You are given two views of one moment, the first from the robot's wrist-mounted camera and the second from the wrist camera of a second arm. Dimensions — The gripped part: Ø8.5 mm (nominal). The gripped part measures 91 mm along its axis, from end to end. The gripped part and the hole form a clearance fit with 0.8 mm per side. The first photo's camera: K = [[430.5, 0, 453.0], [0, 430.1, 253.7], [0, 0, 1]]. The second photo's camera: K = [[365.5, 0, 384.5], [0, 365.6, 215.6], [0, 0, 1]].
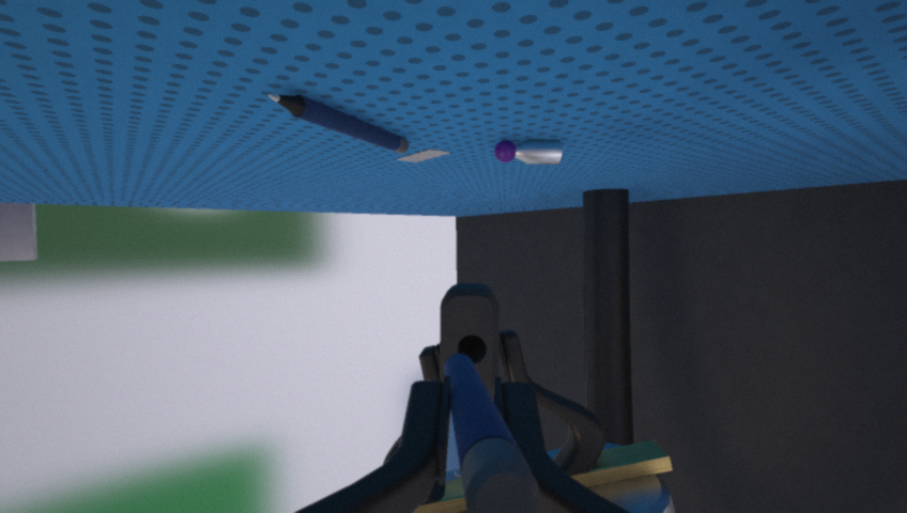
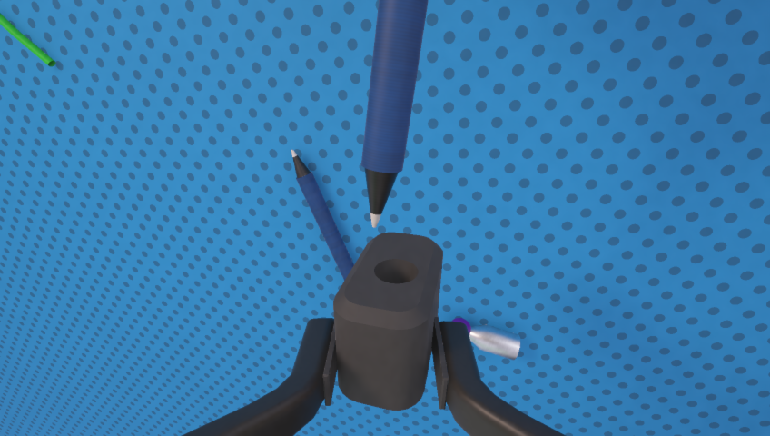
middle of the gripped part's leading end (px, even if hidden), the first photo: (456, 360)
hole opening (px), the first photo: (471, 349)
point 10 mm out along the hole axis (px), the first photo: (471, 356)
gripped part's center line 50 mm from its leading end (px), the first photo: (470, 402)
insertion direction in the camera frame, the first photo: [0.05, -0.01, 1.00]
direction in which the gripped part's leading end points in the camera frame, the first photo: [-0.05, 0.07, 1.00]
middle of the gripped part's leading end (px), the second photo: (374, 226)
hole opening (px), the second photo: (396, 270)
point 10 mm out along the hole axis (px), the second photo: (397, 232)
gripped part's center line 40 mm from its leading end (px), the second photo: (400, 21)
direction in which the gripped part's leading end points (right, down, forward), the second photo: [-0.13, 0.92, 0.37]
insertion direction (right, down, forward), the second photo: [-0.01, 0.91, 0.42]
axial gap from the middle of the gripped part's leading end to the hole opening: 11.1 mm
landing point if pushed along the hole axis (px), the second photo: (374, 269)
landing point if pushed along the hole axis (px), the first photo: (457, 351)
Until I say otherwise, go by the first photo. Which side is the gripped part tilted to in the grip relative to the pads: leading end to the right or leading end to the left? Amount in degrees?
left, 6 deg
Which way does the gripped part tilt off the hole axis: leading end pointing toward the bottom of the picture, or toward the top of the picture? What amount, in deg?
down, 5 deg
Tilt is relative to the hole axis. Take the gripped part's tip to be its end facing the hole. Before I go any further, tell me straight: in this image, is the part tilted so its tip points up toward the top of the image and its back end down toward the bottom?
No
